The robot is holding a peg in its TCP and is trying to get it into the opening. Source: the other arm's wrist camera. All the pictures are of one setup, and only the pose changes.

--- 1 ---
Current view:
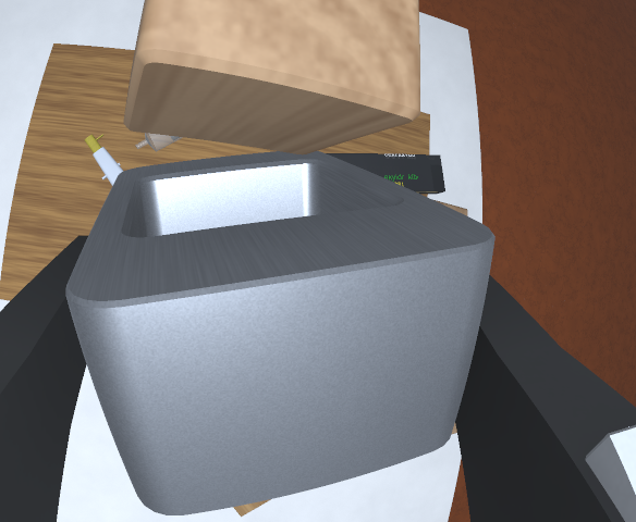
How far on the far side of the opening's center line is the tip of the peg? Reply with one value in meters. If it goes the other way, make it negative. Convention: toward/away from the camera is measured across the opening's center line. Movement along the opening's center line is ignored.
-0.0067
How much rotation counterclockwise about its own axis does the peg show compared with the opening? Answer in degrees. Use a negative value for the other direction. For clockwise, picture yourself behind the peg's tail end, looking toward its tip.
7
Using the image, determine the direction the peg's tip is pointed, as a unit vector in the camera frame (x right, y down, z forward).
[-0.08, 0.99, 0.06]
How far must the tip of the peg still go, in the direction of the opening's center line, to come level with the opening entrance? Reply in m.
0.0126 m

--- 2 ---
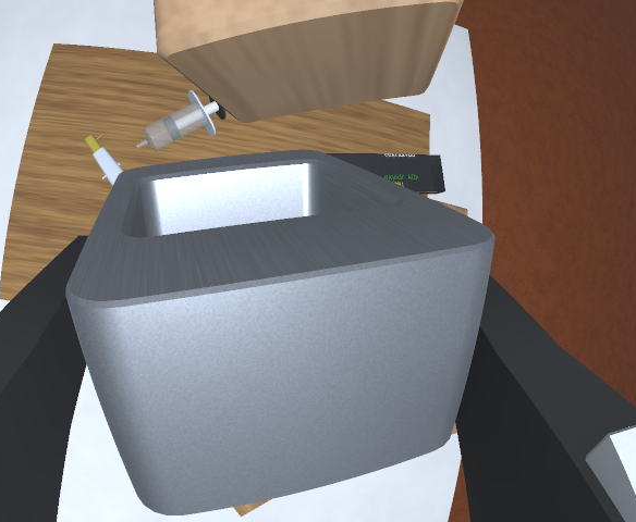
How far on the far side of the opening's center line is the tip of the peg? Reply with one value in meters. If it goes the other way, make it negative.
-0.0070
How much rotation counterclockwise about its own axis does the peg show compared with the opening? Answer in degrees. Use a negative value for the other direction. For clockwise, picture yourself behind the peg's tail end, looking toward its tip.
-25
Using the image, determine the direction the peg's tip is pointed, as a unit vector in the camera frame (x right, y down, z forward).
[0.14, 0.99, 0.03]
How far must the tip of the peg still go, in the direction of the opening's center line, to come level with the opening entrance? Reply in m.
0.0201 m

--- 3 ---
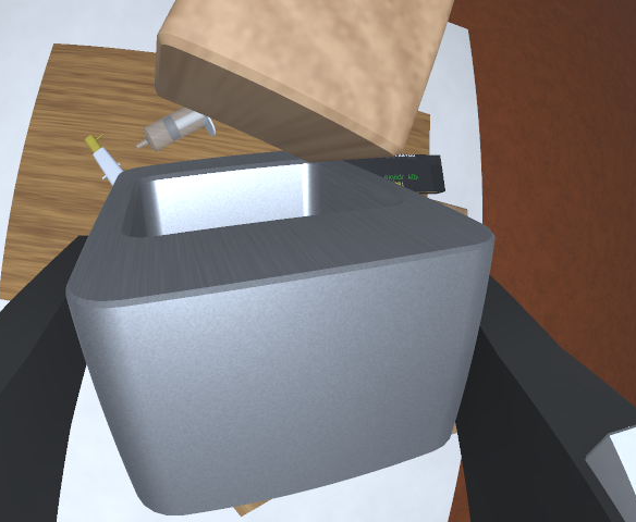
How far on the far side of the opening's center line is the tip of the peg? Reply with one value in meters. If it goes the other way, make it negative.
0.0002
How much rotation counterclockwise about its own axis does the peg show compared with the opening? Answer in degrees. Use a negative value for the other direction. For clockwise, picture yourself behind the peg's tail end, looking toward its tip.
-1
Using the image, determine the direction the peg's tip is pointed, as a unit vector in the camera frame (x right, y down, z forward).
[-0.38, 0.92, 0.08]
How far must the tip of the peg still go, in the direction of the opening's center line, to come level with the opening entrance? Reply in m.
0.0128 m

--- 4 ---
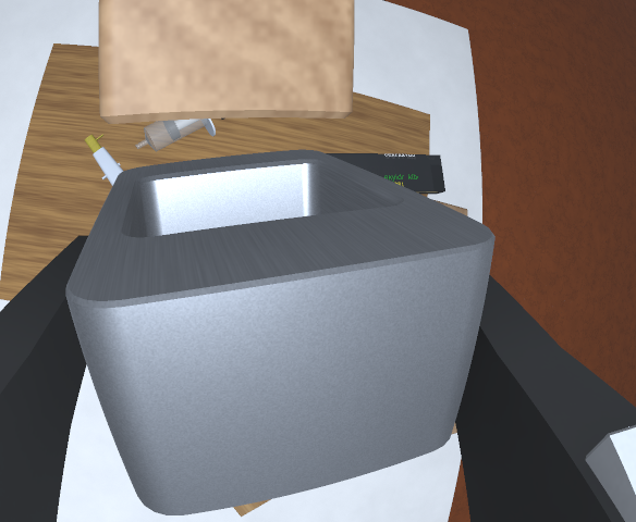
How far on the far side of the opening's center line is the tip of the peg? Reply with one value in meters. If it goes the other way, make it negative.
0.0046
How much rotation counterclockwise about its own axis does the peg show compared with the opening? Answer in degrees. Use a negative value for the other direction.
8
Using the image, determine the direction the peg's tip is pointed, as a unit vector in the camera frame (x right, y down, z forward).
[-0.01, 0.93, 0.37]
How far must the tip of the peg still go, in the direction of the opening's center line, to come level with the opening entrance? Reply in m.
0.0138 m
